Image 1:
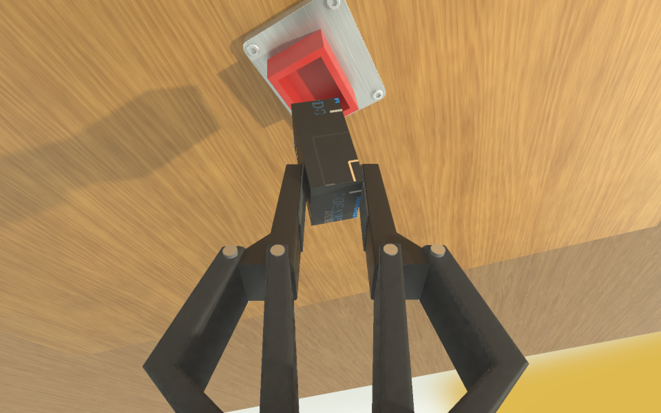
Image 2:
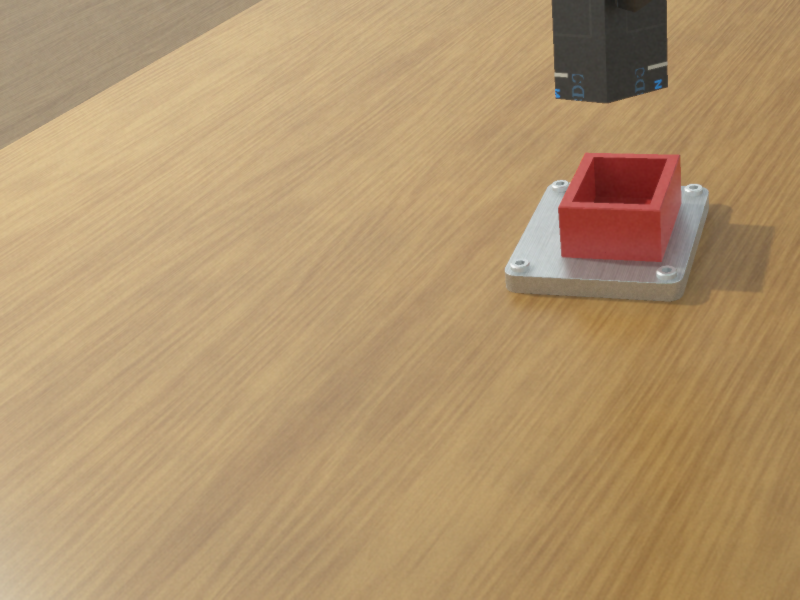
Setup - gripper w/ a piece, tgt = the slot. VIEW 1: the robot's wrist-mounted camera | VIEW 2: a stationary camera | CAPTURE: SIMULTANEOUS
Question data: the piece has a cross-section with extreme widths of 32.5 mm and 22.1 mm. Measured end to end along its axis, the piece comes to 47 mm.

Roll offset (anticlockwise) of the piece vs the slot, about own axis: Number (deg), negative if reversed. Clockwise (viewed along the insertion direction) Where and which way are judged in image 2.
-28

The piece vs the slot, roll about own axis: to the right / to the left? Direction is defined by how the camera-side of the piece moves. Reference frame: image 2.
left

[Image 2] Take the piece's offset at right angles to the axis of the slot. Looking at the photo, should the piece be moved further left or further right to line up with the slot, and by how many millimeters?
Further right, 2 mm

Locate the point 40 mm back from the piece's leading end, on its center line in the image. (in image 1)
(332, 191)

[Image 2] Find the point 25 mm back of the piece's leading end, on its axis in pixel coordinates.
(609, 18)

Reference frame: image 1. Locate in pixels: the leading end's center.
(314, 124)

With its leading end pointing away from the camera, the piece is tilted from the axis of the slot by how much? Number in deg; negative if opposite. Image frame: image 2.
-12

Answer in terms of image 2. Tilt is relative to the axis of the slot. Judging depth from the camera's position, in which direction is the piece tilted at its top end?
Away from the camera's position

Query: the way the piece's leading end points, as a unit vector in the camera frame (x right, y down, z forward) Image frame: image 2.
[0.07, 0.95, 0.31]

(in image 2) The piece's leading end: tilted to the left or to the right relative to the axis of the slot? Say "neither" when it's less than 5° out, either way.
neither

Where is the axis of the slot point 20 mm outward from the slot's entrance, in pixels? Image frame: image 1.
(318, 116)

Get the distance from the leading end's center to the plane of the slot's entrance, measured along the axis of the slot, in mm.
36 mm

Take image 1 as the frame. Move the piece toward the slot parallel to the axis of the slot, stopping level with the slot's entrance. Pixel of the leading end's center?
(309, 85)

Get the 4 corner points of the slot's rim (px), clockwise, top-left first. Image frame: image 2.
(593, 157), (667, 158), (650, 204), (571, 201)

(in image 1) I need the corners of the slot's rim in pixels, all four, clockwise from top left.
(277, 80), (320, 56), (350, 108), (311, 127)

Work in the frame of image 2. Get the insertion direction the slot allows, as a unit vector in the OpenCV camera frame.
[0.12, 0.86, 0.49]

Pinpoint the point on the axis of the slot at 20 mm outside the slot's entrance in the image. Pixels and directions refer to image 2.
(618, 127)

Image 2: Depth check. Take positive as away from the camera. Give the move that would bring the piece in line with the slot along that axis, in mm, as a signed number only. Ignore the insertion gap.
+7

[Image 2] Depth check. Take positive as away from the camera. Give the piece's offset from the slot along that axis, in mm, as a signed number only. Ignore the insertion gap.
-7

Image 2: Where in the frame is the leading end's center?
(611, 93)

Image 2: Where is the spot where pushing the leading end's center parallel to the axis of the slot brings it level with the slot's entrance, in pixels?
(616, 188)

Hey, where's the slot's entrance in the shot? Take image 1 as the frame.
(315, 94)

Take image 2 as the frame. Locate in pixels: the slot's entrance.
(620, 179)

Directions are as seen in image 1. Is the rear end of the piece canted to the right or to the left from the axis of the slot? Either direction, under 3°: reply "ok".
right
